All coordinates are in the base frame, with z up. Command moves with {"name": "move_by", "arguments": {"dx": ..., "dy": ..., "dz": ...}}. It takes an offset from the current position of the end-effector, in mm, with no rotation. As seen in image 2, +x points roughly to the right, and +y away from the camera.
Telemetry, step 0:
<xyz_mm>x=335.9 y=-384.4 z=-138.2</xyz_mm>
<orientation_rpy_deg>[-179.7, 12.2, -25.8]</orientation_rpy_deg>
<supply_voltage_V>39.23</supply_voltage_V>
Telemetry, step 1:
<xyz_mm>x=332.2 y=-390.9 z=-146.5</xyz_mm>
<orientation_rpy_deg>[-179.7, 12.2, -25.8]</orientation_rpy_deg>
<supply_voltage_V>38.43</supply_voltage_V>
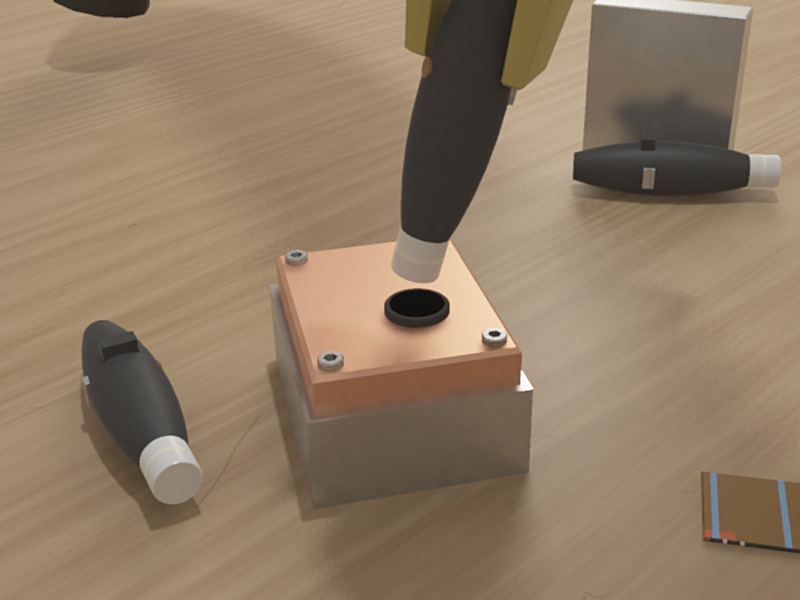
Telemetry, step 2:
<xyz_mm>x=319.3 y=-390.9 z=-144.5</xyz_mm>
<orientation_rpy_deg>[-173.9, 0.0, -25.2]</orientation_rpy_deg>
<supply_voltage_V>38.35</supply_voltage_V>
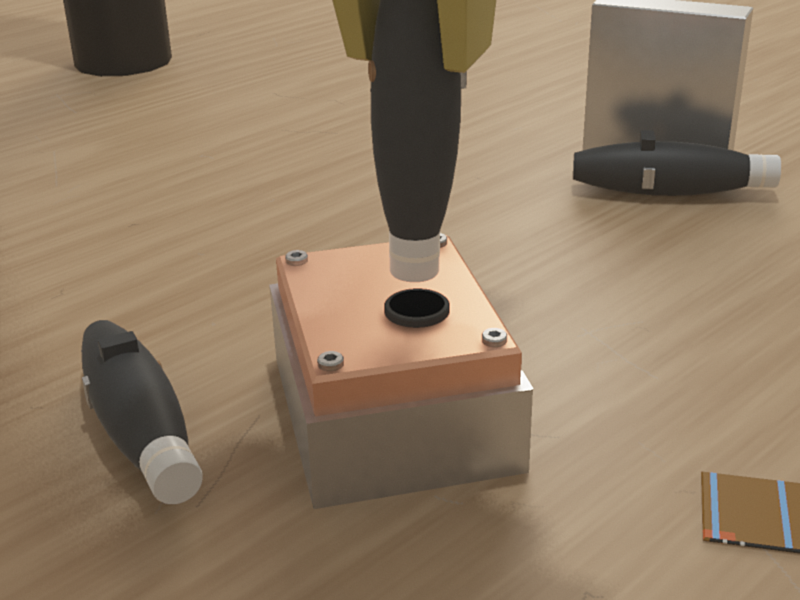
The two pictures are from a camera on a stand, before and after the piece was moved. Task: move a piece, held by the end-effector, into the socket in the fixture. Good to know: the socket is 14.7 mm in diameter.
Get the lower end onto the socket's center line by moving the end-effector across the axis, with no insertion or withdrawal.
{"name": "move_by", "arguments": {"dx": 0.5, "dy": 1.6, "dz": 0.0}}
